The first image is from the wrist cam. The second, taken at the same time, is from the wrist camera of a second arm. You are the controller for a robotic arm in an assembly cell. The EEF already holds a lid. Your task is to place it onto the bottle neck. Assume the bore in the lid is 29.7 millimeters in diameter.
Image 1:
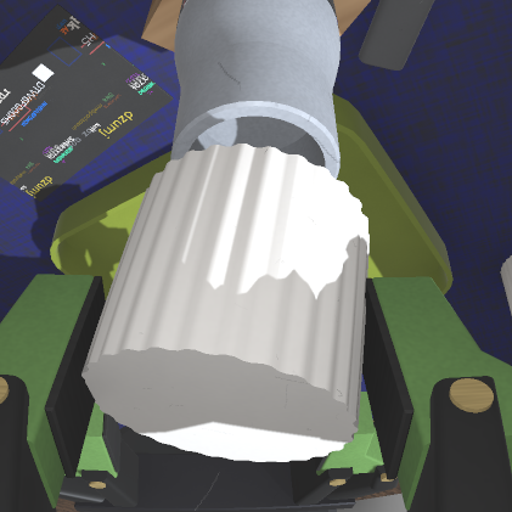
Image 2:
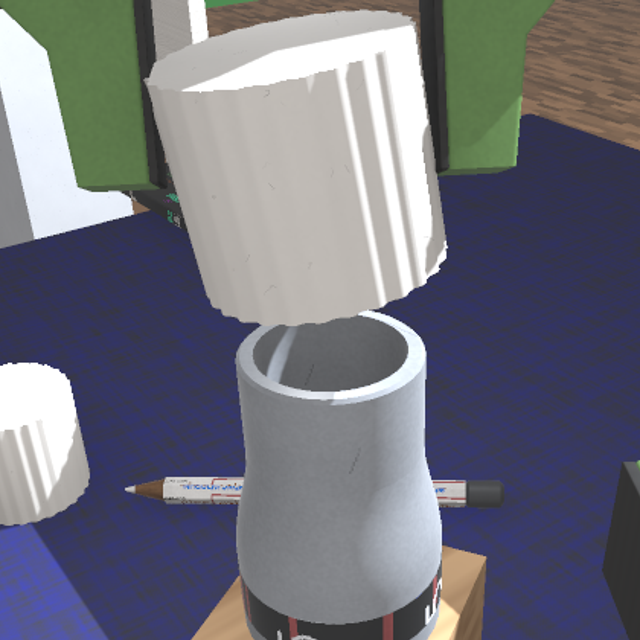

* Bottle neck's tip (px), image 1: (255, 168)
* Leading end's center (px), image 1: (254, 229)
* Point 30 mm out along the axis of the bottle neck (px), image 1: (254, 328)
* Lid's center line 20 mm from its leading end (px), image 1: (230, 345)
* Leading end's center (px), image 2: (326, 265)
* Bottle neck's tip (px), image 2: (330, 349)
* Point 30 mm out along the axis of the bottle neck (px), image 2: (321, 152)
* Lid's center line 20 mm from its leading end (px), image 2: (296, 127)
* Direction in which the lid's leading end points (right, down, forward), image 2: [0.16, 0.82, 0.54]
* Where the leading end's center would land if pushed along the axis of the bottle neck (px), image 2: (330, 347)
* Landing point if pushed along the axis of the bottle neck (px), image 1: (255, 166)

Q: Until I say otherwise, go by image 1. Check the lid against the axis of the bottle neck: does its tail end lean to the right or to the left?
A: Left

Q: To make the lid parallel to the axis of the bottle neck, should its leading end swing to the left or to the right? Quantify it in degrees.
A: 9° left

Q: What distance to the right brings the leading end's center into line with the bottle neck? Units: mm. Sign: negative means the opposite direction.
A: 0

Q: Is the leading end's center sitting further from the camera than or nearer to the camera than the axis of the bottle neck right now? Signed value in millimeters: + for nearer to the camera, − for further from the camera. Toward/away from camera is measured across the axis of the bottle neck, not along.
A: 1

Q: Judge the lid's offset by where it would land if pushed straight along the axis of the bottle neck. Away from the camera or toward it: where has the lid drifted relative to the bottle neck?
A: Toward it

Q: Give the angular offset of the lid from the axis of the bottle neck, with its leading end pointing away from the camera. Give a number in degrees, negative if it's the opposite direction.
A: 1
